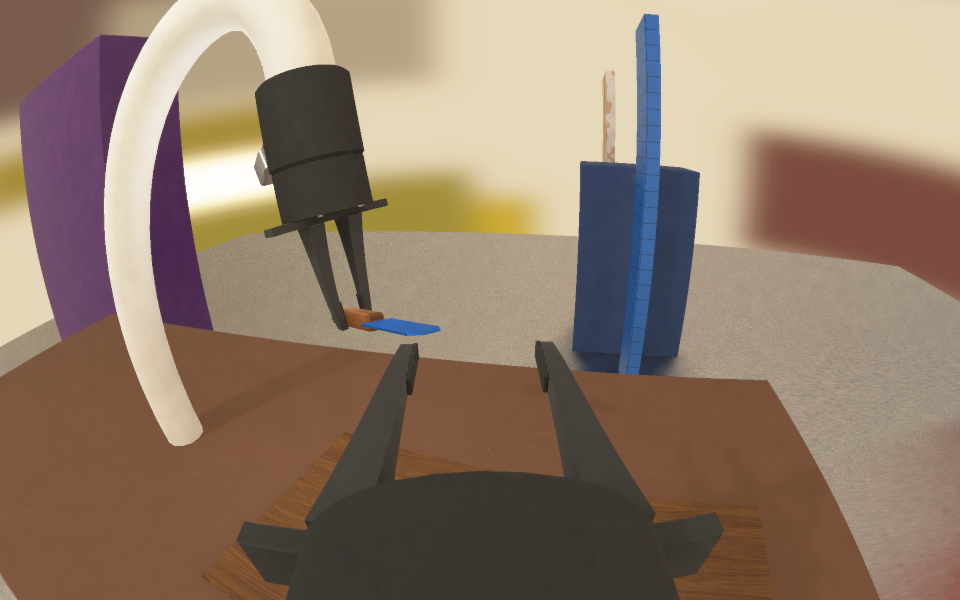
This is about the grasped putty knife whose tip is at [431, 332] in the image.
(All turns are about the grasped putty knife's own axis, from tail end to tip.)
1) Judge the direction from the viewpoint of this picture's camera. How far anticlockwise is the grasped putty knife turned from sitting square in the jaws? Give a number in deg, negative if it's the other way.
-11
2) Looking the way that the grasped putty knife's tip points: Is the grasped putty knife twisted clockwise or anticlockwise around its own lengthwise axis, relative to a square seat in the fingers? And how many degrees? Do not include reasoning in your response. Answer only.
anticlockwise, 11 degrees
